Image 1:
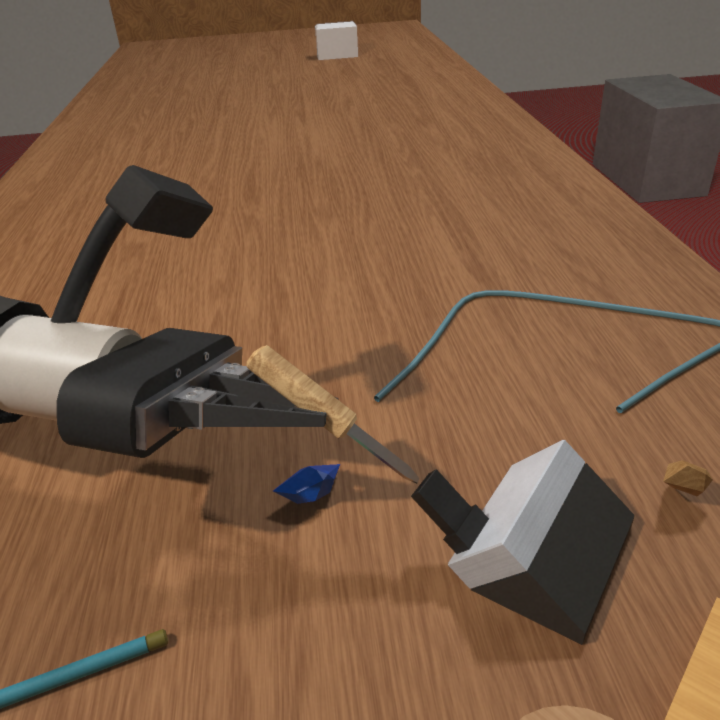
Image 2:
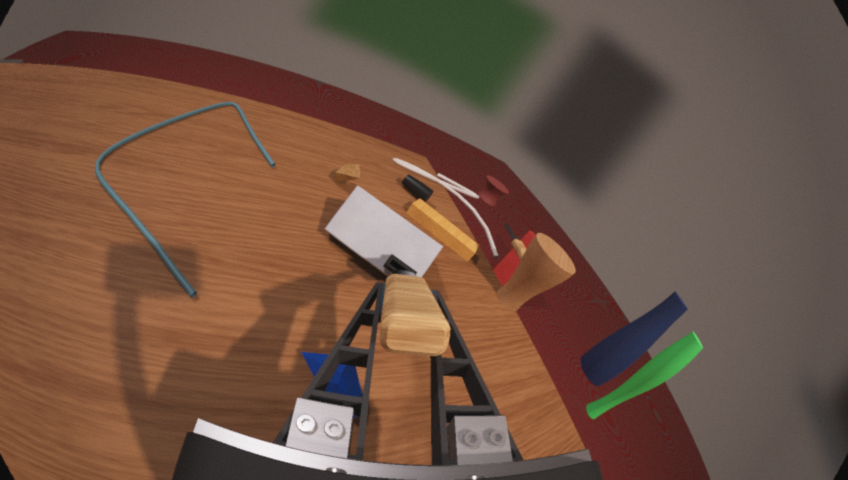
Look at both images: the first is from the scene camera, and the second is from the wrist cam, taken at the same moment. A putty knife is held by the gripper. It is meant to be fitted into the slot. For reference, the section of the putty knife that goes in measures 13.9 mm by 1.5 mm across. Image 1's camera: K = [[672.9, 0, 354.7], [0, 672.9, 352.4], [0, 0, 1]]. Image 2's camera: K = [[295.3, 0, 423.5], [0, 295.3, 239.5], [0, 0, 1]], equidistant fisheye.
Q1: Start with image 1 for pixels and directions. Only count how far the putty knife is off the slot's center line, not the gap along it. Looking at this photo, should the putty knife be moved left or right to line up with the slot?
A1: It should be moved right.
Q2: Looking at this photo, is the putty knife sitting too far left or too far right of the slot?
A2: It's sitting too far left.
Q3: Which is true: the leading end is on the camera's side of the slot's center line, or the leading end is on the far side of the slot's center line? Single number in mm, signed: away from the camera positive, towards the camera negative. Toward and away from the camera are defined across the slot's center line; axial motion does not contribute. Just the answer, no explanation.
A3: -0.5
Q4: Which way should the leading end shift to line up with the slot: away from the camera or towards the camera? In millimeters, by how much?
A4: 0.5 mm away
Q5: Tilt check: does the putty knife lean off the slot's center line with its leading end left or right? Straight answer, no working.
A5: right
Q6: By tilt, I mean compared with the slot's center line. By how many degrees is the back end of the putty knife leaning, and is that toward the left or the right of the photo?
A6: 10°, toward the left.
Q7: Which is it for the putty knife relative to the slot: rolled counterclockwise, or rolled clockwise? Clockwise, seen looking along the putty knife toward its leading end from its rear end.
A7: counterclockwise
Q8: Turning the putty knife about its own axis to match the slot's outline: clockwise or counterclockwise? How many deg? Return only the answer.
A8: 29° clockwise
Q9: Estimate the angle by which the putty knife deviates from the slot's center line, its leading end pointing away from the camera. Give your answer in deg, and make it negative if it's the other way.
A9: -2
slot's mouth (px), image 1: [423, 482]
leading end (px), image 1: [418, 480]
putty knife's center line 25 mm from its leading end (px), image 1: [381, 452]
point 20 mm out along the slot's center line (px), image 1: [398, 455]
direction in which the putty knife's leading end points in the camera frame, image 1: [0.79, 0.61, -0.04]
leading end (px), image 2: [402, 270]
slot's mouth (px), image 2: [400, 268]
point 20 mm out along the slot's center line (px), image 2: [401, 268]
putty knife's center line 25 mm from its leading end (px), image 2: [403, 278]
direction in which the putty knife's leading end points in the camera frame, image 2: [-0.10, -0.07, 0.99]
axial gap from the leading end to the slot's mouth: 2.7 mm
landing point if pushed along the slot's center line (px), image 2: [402, 270]
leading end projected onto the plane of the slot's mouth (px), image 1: [421, 484]
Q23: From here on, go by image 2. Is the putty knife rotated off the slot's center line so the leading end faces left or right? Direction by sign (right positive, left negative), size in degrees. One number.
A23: -1
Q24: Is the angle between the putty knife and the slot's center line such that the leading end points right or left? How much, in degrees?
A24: 1° left
